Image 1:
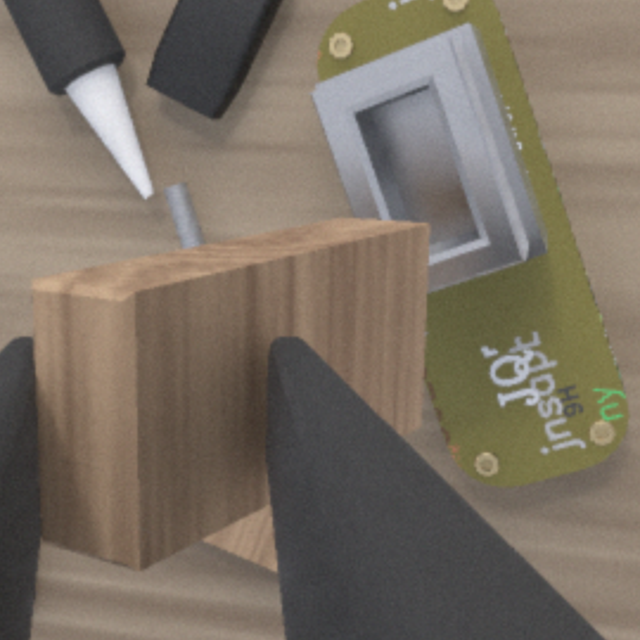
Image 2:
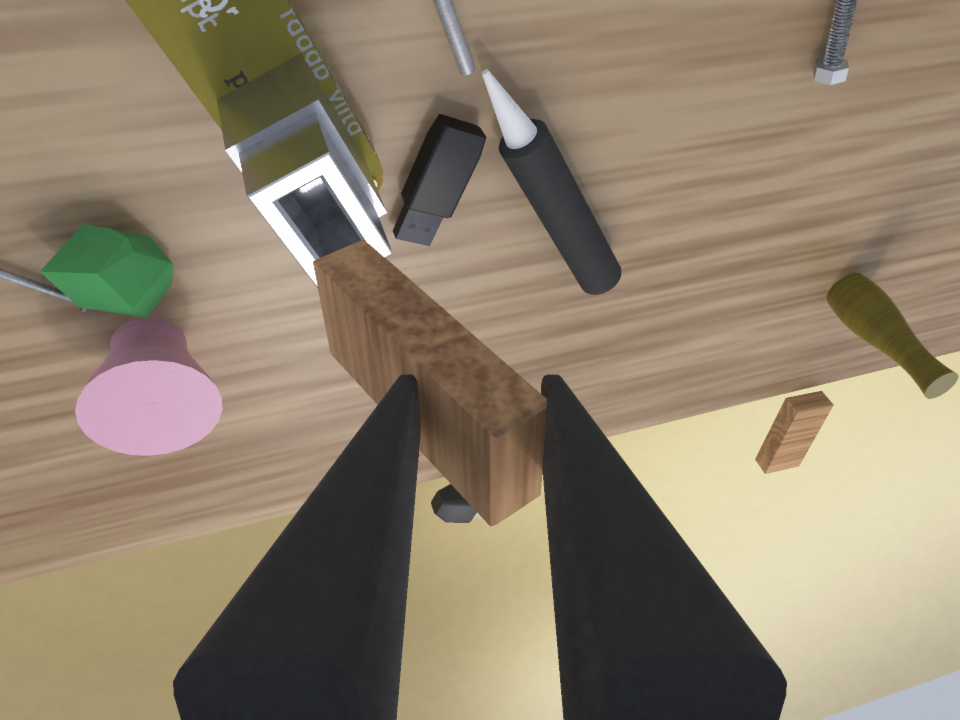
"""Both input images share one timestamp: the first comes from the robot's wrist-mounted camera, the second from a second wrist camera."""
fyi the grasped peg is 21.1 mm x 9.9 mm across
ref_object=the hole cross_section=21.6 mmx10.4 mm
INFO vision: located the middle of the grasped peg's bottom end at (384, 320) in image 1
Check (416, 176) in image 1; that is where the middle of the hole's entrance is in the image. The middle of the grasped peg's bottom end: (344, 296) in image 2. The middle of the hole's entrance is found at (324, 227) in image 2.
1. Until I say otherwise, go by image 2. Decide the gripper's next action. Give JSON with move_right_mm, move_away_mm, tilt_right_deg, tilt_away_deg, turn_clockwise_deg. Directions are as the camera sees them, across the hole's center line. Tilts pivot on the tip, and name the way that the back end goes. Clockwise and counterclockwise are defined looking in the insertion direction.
{"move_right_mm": 0.1, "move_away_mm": 12.4, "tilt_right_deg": -20, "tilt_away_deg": -1, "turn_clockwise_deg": -21}

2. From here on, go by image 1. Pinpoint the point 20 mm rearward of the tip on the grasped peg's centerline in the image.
(283, 355)

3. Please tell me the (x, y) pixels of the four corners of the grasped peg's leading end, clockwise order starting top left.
(350, 223), (426, 228), (418, 418), (346, 405)

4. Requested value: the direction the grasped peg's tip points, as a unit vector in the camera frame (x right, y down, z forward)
[0.60, -0.20, 0.77]

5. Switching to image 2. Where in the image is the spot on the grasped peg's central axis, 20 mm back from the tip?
(408, 358)

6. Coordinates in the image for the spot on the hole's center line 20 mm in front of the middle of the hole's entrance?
(341, 282)

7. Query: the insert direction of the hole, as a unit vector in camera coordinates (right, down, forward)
[-0.30, -0.67, 0.67]

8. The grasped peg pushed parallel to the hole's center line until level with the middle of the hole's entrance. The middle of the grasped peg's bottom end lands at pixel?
(309, 180)

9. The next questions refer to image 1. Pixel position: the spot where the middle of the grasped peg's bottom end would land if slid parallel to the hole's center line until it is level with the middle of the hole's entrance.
(422, 269)

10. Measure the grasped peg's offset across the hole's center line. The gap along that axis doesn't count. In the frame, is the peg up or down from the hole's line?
It's down from the line in the frame.

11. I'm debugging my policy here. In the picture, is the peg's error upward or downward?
Downward
